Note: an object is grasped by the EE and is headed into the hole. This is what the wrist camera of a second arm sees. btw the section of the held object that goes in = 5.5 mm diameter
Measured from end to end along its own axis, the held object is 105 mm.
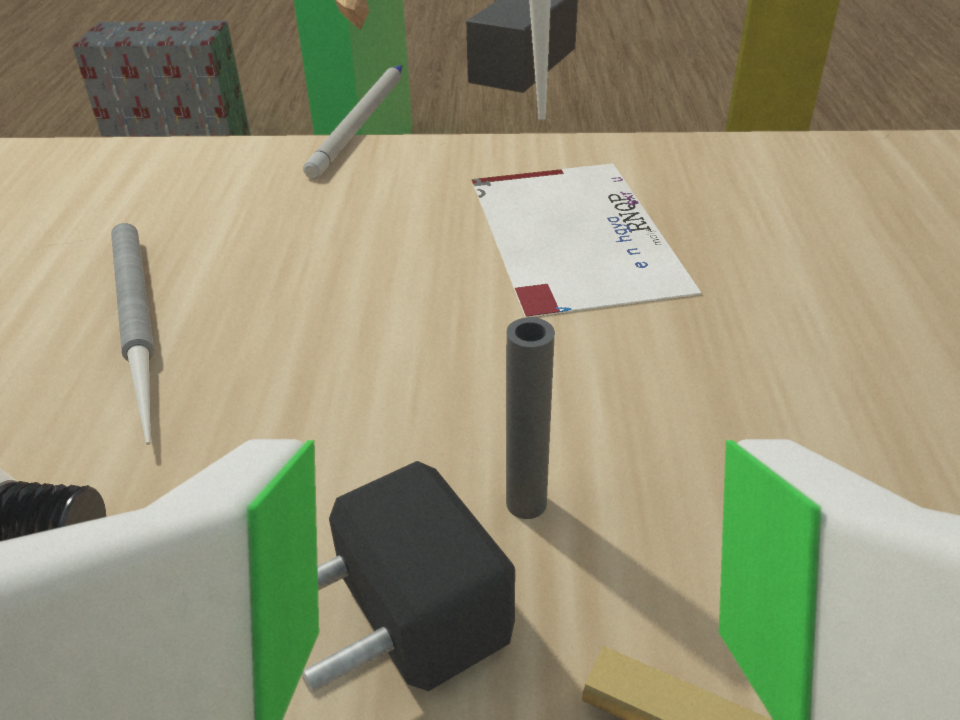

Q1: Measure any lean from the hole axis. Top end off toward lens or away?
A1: away

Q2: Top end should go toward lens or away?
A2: toward

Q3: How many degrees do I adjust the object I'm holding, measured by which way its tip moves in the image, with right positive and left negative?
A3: -3°

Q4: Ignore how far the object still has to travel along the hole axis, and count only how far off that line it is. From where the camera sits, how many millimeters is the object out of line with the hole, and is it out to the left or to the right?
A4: 1.1 mm, to the right
